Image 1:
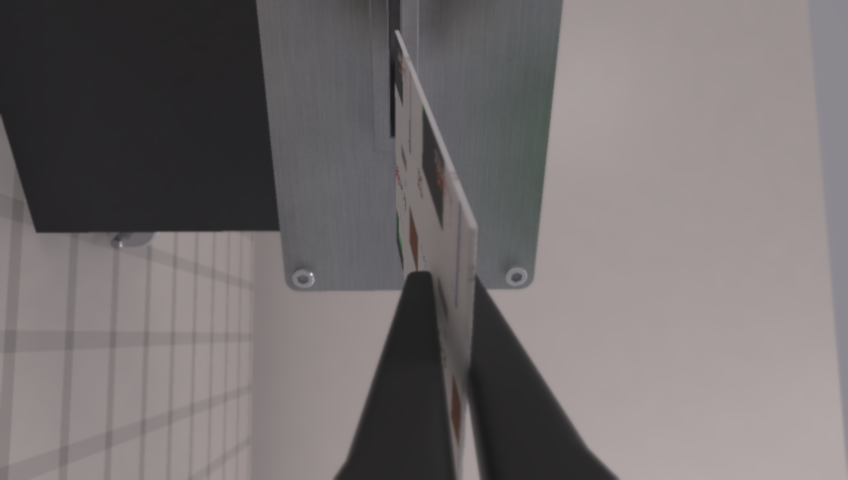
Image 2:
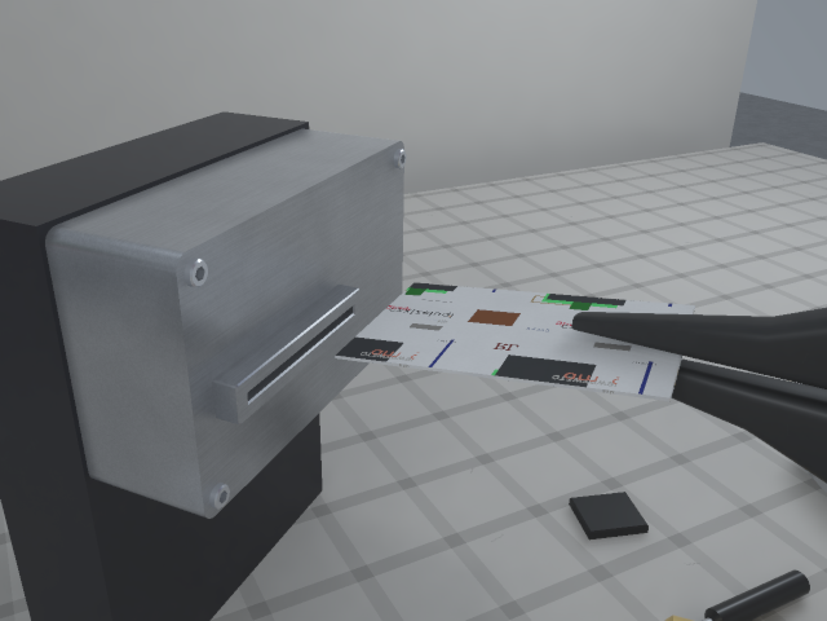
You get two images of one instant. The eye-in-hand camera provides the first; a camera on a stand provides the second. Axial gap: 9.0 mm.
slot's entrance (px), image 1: (394, 24)
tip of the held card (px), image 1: (397, 143)
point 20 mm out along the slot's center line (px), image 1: (394, 49)
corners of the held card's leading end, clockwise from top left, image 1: (394, 36), (398, 36), (399, 235), (396, 236)
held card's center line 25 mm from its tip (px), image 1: (410, 192)
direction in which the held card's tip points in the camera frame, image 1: [-0.14, -0.52, 0.84]
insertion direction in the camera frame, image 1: [-0.03, -0.51, 0.86]
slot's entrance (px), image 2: (306, 349)
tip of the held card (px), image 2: (377, 316)
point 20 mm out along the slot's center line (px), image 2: (372, 365)
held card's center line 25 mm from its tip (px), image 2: (457, 324)
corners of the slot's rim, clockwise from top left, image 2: (248, 393), (353, 306), (353, 313), (249, 402)
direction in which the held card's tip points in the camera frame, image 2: [-0.91, -0.09, 0.40]
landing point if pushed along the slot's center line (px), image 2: (350, 311)
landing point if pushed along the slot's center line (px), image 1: (397, 129)

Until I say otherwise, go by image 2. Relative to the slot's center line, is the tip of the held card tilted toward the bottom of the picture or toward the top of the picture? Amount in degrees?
6 degrees down

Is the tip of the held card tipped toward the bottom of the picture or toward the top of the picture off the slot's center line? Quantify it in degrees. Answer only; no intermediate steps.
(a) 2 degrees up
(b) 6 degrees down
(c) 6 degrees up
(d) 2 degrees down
b

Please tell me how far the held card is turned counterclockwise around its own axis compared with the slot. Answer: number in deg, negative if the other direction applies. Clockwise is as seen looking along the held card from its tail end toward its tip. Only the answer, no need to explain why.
0

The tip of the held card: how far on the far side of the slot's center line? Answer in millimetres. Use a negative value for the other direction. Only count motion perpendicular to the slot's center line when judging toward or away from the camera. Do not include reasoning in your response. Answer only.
22.1

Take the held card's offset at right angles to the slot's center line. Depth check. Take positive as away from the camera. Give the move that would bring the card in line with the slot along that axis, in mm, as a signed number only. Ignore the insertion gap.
-22.1

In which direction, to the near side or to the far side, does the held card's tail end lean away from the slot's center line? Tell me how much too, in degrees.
3 degrees to the near side
